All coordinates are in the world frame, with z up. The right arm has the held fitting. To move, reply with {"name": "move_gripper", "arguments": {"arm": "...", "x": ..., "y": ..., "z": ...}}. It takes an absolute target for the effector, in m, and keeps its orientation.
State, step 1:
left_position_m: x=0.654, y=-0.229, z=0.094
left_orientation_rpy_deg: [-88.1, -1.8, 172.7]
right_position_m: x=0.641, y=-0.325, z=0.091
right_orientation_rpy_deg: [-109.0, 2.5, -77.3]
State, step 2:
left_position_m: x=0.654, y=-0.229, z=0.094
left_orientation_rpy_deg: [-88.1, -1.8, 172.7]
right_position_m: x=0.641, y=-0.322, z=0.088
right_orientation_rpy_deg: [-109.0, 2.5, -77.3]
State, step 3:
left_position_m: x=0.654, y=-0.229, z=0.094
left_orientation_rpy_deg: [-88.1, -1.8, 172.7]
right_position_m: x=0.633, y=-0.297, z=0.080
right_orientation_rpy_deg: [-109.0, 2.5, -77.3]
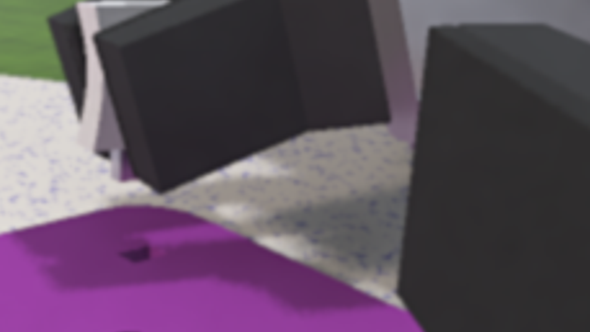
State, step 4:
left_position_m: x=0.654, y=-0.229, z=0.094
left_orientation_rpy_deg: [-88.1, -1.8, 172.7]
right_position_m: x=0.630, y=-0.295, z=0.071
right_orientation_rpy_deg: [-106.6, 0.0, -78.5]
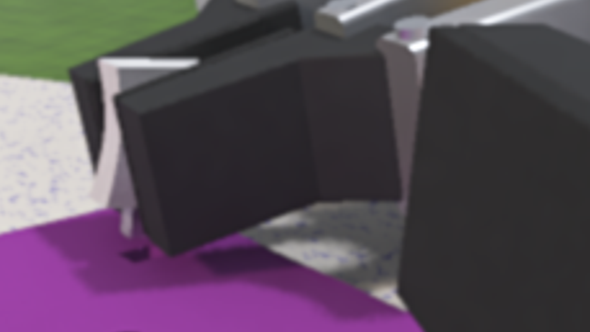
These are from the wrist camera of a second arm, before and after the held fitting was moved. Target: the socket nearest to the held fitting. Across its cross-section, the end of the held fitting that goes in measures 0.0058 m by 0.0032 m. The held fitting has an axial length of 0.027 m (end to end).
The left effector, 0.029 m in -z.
{"name": "move_gripper", "arguments": {"arm": "left", "x": 0.654, "y": -0.229, "z": 0.065}}

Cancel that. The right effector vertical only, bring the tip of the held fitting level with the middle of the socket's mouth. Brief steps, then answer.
Now at x=0.630, y=-0.295, z=0.071
Move by x=0.000, y=0.000, z=-0.003
x: 0.630 + 0.000 = 0.630
y: -0.295 + 0.000 = -0.295
z: 0.071 - 0.003 = 0.068
=> {"name": "move_gripper", "arguments": {"arm": "right", "x": 0.630, "y": -0.295, "z": 0.068}}

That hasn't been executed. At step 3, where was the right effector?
x=0.633, y=-0.297, z=0.080
